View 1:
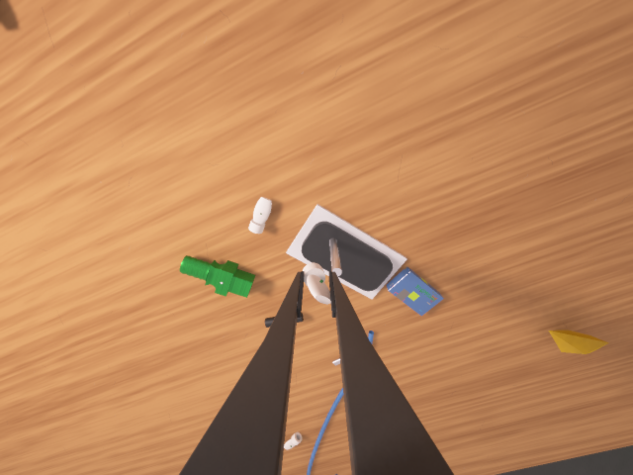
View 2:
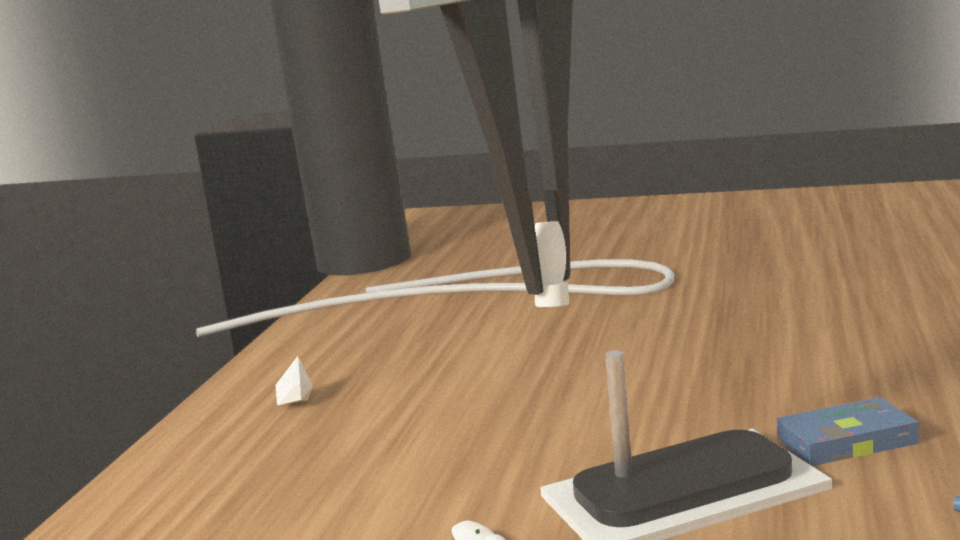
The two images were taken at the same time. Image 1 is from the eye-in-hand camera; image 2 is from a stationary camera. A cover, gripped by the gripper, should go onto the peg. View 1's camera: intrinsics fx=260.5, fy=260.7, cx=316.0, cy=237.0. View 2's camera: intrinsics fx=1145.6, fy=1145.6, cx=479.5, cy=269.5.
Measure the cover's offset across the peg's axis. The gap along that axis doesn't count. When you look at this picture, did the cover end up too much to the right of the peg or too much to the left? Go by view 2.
left
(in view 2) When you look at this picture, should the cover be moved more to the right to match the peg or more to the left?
right
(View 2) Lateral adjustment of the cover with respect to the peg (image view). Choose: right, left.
Right
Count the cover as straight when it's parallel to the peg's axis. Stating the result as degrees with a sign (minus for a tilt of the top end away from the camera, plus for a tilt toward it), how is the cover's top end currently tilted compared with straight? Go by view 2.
-12°
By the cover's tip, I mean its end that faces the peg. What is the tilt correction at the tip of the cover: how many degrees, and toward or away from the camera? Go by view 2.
12° away from the camera
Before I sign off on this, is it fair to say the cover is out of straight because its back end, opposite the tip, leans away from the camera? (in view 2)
Yes
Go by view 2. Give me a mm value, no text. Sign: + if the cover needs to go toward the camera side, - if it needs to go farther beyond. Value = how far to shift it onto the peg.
-5.8
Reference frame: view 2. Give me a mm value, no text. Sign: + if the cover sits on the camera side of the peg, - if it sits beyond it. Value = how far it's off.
5.8
